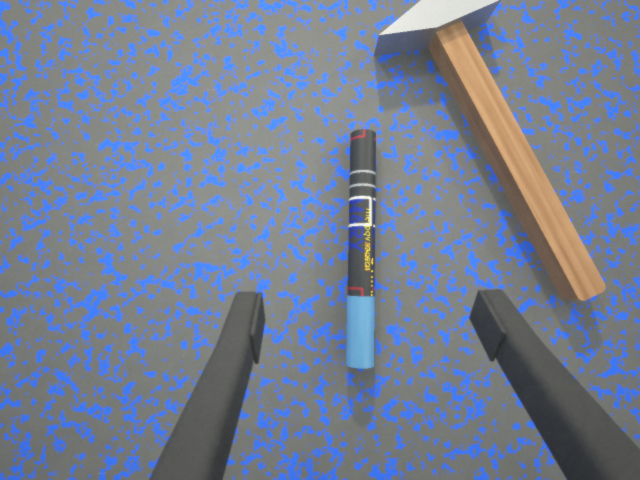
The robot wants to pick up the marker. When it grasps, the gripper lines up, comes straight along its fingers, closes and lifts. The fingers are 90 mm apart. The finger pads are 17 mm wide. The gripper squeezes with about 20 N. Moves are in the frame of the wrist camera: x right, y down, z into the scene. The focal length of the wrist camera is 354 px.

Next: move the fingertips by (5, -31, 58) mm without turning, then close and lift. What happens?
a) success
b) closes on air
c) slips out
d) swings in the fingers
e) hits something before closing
a
